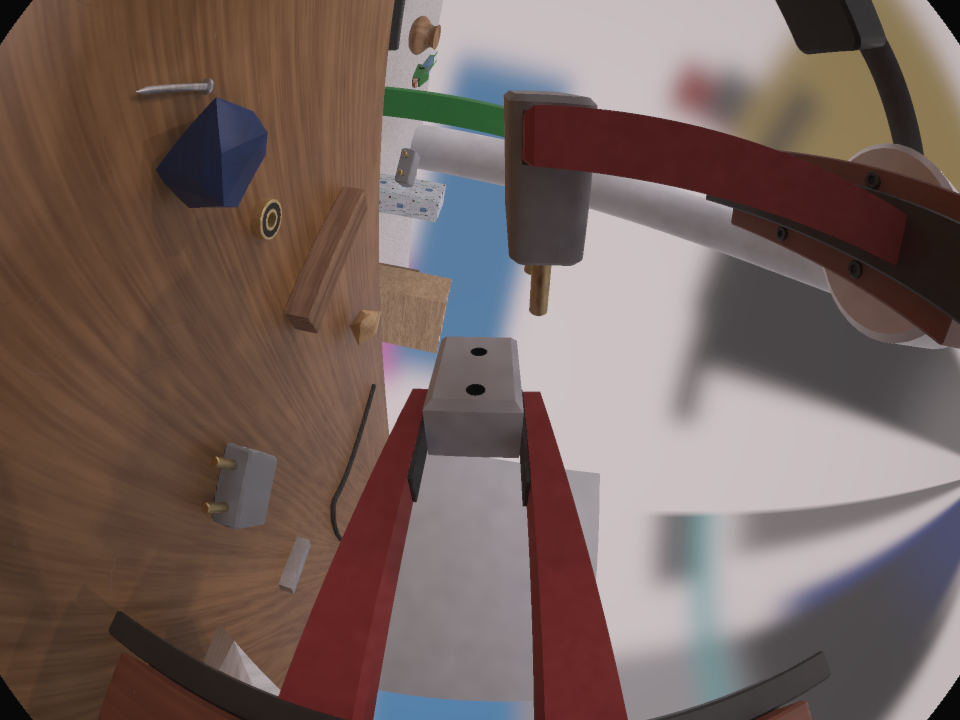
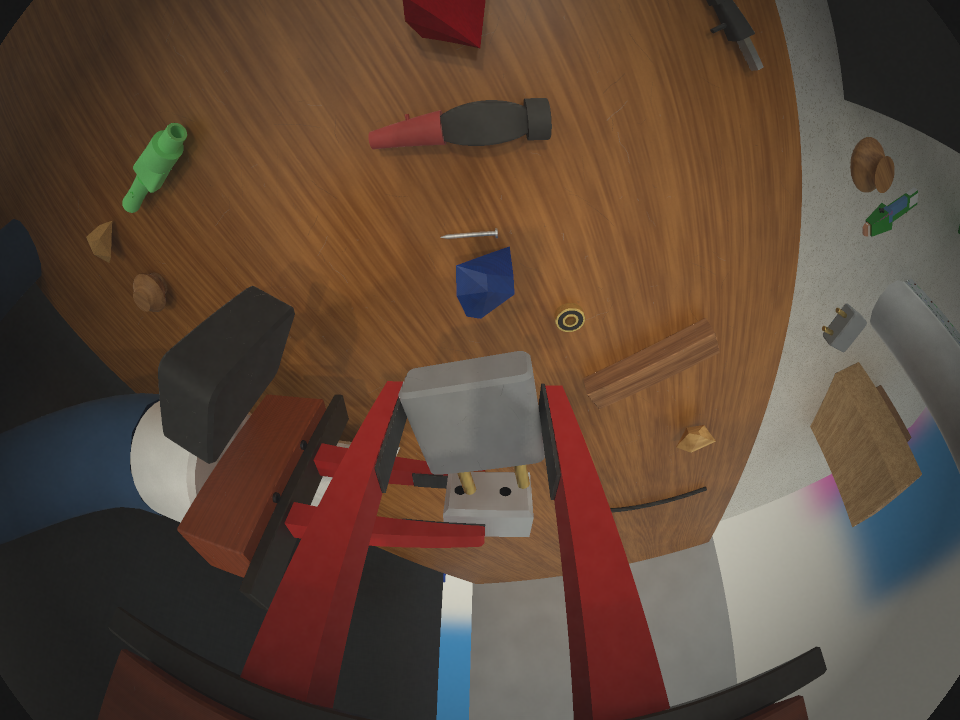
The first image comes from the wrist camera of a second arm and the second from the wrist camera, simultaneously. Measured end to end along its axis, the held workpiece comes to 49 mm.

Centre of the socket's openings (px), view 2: (482, 491)
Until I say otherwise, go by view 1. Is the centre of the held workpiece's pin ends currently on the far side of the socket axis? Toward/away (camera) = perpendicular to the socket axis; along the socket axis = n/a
Yes
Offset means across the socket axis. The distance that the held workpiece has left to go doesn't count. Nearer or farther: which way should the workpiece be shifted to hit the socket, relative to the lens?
Nearer
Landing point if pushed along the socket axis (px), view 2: (494, 520)
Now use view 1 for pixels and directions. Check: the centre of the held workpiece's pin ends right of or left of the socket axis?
Right
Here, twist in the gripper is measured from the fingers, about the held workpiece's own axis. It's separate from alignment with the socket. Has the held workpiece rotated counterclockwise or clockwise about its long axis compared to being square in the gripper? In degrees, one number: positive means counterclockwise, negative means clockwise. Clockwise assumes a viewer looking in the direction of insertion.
0
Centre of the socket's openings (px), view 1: (477, 369)
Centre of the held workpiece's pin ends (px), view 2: (497, 488)
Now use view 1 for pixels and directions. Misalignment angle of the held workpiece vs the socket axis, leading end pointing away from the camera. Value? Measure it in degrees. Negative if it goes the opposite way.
13
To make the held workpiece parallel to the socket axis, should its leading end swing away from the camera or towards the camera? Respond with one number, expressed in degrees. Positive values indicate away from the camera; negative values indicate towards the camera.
-13
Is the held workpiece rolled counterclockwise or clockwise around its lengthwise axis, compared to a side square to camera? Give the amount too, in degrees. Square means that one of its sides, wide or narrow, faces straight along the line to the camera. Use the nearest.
7 degrees counterclockwise
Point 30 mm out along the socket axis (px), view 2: (483, 441)
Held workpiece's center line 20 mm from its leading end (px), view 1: (538, 218)
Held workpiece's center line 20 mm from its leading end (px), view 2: (485, 448)
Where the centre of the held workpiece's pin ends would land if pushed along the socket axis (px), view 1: (529, 360)
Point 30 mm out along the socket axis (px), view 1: (477, 262)
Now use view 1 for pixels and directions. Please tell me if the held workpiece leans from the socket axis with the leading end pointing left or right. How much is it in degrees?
1 degree right
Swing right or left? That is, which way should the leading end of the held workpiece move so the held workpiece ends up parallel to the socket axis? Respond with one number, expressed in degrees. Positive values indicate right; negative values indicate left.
-1
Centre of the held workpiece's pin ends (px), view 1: (534, 290)
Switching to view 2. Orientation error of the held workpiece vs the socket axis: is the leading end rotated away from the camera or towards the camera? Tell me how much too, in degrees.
2 degrees towards
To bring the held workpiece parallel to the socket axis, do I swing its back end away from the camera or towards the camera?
Towards
